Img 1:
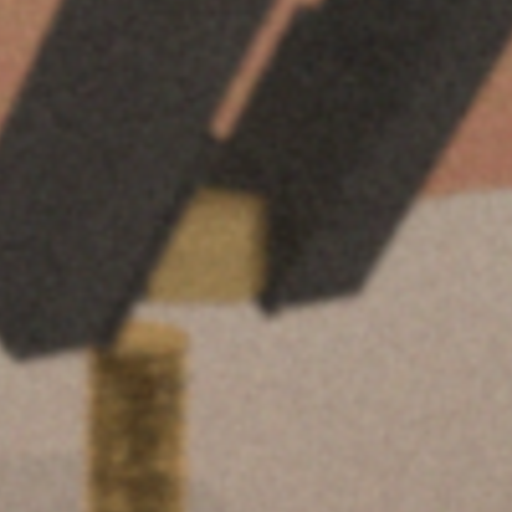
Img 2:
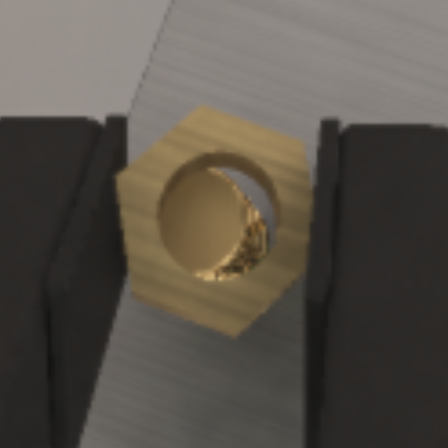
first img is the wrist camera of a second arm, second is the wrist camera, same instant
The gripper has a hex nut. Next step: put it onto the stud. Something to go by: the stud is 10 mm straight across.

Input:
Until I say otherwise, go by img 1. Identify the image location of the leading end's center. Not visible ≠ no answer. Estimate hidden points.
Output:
(166, 290)
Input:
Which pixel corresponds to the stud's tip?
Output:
(137, 333)
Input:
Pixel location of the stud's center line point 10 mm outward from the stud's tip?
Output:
(138, 227)
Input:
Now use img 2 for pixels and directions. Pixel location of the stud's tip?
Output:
(193, 219)
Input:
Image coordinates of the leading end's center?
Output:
(217, 227)
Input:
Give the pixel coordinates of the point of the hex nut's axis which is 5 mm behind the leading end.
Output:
(218, 220)
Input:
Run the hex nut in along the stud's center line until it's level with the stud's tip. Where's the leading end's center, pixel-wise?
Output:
(221, 230)
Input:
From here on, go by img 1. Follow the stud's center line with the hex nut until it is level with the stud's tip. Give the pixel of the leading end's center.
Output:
(166, 330)
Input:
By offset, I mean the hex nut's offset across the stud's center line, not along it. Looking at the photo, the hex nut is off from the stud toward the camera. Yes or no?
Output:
No
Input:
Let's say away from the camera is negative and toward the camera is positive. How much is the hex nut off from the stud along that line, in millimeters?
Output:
-0.9 mm
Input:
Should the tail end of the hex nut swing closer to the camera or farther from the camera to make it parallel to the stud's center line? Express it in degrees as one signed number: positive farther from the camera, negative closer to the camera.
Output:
-6
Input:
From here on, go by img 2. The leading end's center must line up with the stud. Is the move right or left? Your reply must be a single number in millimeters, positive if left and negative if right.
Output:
2.6
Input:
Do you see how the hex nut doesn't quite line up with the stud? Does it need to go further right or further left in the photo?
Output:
It needs to go further left.
